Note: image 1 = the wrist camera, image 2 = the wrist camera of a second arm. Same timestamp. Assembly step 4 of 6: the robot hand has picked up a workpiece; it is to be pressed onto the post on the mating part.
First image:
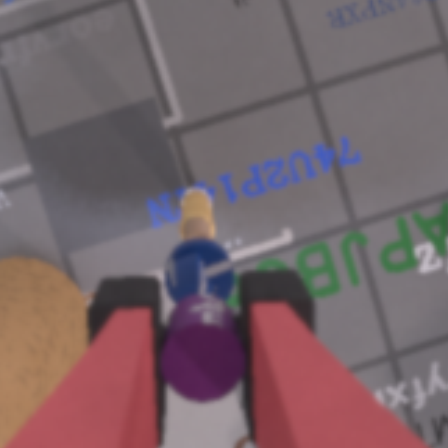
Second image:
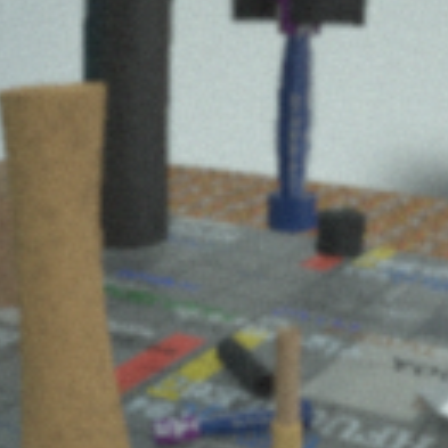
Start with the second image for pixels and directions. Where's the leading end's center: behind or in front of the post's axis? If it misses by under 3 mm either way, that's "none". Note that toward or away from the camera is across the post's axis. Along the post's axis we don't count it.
none
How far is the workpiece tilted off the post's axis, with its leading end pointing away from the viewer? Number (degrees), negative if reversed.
0.0
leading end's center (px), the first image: (199, 271)
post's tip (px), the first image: (197, 247)
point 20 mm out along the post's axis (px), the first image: (198, 264)
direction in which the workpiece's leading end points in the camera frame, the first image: [0.02, -0.12, 0.99]
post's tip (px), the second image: (288, 330)
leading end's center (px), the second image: (291, 227)
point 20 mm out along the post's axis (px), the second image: (290, 254)
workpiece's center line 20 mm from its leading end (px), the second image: (293, 145)
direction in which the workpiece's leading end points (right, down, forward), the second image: [-0.06, 0.91, 0.41]
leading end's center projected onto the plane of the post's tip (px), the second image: (288, 330)
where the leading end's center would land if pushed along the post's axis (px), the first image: (197, 247)
